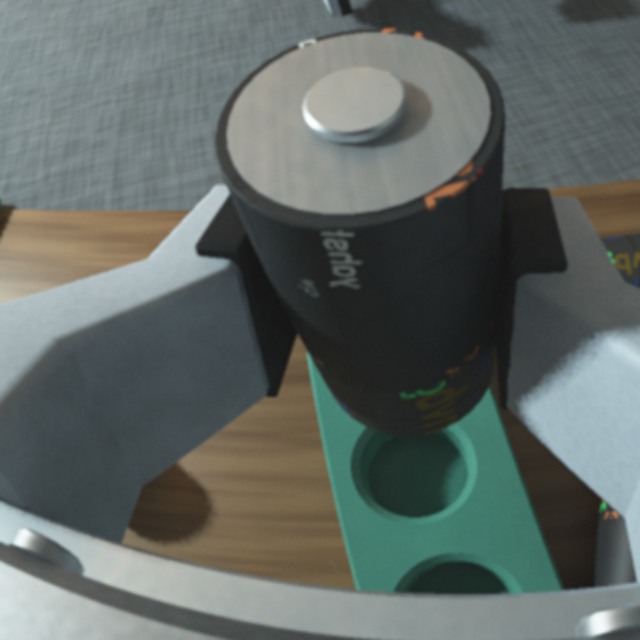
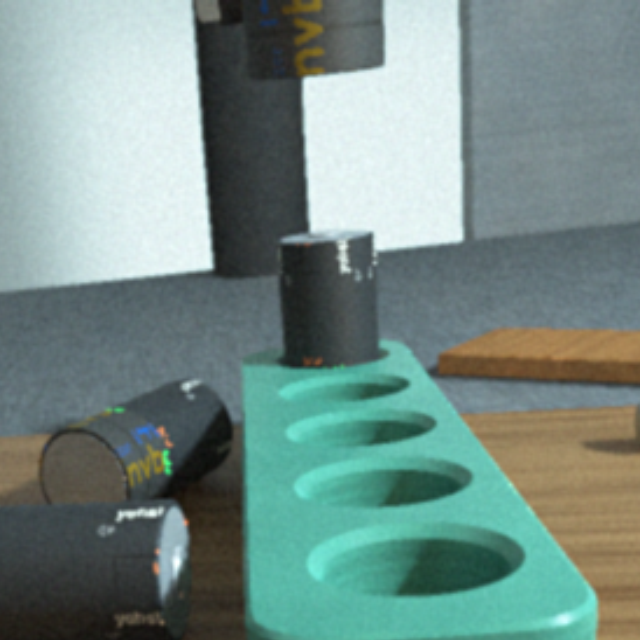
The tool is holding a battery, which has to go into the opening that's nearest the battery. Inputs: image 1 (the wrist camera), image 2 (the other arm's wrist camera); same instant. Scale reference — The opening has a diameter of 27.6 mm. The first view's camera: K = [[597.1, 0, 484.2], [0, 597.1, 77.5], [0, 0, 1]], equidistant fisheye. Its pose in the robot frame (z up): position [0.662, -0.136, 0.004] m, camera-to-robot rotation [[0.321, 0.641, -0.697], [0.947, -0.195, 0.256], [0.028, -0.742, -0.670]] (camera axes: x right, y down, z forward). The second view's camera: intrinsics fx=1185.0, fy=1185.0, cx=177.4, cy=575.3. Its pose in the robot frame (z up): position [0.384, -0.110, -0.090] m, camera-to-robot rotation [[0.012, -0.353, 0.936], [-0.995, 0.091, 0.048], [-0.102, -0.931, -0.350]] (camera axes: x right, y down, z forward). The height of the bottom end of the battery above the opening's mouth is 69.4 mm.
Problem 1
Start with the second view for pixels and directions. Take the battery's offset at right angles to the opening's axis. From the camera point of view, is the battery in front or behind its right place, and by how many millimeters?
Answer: In front, 3.0 mm
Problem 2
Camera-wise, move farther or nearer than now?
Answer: Farther
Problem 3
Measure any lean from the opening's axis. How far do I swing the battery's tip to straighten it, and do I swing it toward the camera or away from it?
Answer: 4°, toward the camera
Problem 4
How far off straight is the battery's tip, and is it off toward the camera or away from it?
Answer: 4°, away from the camera
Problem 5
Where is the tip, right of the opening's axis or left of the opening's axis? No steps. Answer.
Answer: Left
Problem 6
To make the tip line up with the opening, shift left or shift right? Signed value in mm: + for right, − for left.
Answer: 5.1
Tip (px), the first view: [408, 356]
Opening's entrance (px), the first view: [413, 465]
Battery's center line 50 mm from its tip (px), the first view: [356, 108]
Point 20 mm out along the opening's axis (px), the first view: [406, 449]
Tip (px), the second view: [316, 74]
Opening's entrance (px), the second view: [360, 426]
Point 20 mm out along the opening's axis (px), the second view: [355, 331]
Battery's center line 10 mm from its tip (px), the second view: [313, 15]
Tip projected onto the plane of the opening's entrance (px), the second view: [336, 432]
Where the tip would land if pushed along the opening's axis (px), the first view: [431, 451]
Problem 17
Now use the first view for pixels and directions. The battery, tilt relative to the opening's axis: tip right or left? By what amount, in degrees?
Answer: Right, 1 degree
